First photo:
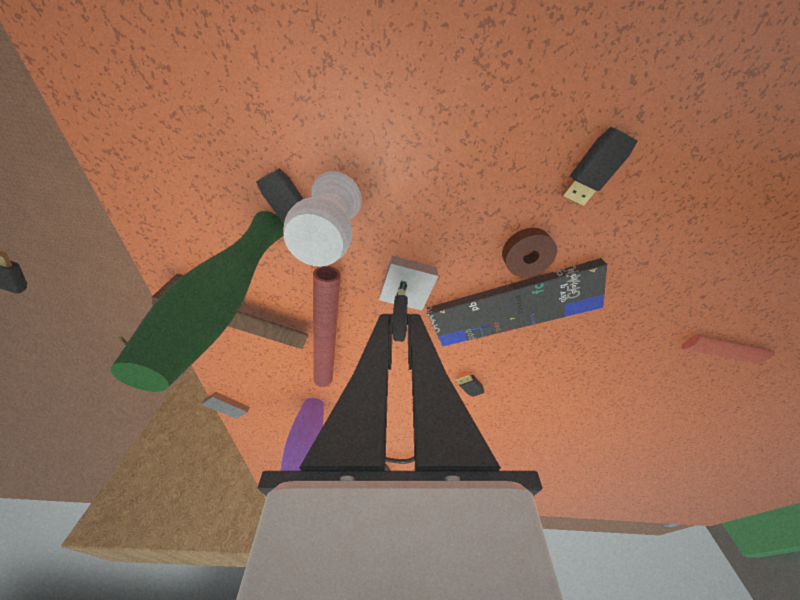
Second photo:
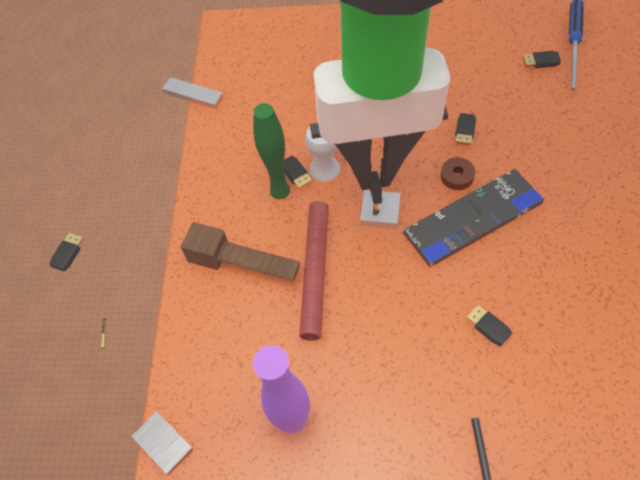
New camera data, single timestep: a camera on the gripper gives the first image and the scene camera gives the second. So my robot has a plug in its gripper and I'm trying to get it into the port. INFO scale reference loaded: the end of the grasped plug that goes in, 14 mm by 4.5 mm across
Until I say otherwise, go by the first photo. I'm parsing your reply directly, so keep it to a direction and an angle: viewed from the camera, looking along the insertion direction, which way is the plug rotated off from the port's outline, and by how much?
counterclockwise 16.7°
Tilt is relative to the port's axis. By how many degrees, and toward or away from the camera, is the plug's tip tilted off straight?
5.3 degrees, away from the camera.
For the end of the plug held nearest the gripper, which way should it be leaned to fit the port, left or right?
right
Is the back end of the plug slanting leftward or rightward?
It slants leftward.
